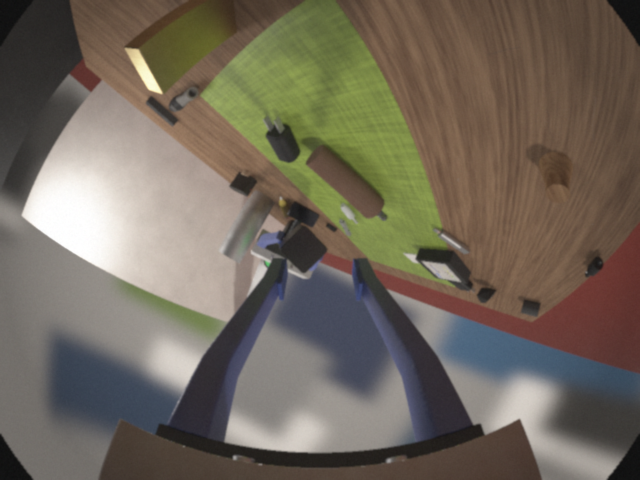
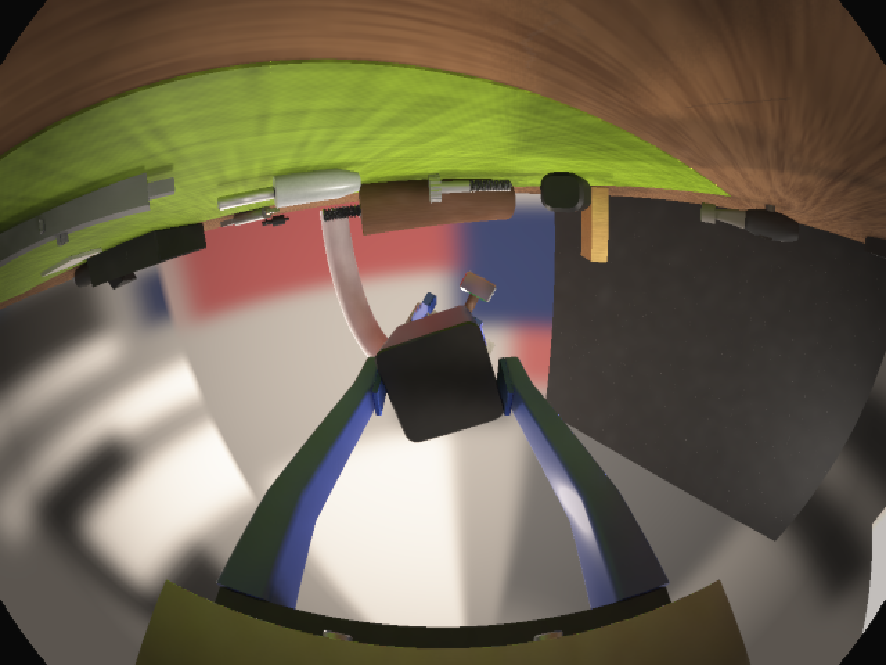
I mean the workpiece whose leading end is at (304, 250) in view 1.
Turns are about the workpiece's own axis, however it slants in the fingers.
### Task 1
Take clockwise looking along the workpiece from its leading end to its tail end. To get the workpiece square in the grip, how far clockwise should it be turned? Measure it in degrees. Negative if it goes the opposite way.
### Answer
-19
